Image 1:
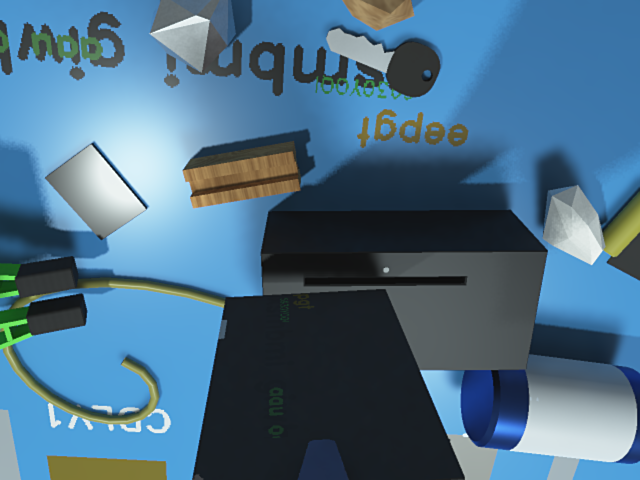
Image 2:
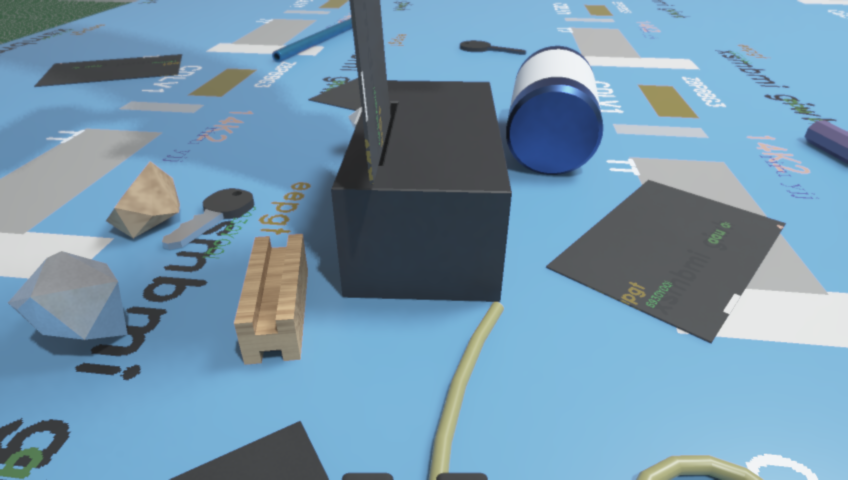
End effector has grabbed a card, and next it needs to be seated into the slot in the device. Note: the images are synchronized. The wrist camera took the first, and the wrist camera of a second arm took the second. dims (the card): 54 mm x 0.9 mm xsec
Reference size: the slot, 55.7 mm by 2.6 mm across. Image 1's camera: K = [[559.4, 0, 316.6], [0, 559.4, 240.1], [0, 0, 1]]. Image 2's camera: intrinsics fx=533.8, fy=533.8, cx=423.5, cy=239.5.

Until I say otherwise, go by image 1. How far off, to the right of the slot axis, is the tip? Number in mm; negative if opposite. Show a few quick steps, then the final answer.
Tip at [306, 293], slot at [385, 281]
Gap along the axis ≈ 5.9 mm
Pushed straight in, it lands at [306, 285]
Its miss has a component of 79.0 px to the left
Scale that way ≈ 2.88 px/mm
Offset = 79.0 / 2.88 = 27.4 mm
Answer: -27.4
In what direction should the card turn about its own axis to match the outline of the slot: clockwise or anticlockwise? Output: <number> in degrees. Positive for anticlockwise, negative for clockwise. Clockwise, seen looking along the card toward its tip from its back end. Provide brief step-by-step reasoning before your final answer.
Across its tip, its midline runs from [229, 297] to [381, 289]
Matched to the slot, that would run from [229, 296] to [381, 291]
So it's rolled about 1° anticlockwise
Answer: -1
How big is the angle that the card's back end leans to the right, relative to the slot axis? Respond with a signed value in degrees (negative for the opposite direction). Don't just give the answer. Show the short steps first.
Tip at [306, 293]
50 mm back along its center line: [316, 380]
If it were straight, that would be at [305, 390]
The difference has a component of 12.6 px to the right
At about 3.9 px/mm, that's 12.6 / 3.9 = 3.2 mm
Its back end leans asin(3.2 / 50) = 4° that way, so its tip points to the left
Answer: 4
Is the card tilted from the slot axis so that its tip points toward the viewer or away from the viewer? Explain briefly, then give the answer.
Tip at [306, 293]
50 mm back along its center line: [316, 380]
If it were straight, that would be at [305, 390]
The difference has a component of 8.0 px toward the viewer
At about 3.17 px/mm, that's 8.0 / 3.17 = 2.5 mm
Its back end leans asin(2.5 / 50) = 3° that way, so its tip points away from the viewer
Answer: away
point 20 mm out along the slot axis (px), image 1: [393, 311]
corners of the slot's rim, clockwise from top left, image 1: [305, 278], [465, 277], [464, 283], [305, 285]
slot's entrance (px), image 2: [387, 129]
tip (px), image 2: [381, 146]
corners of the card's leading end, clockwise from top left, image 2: [387, 119], [390, 119], [374, 182], [370, 182]
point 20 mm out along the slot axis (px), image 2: [384, 70]
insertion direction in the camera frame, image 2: [0.00, 0.83, 0.55]
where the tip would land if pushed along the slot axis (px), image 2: [382, 164]
